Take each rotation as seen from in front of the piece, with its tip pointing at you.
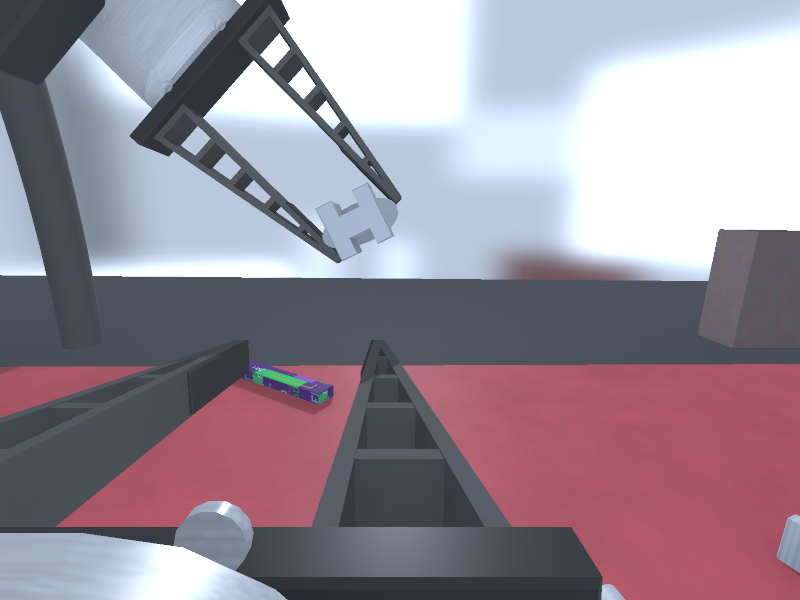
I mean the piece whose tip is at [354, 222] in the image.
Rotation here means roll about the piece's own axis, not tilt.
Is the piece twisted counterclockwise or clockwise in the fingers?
Clockwise
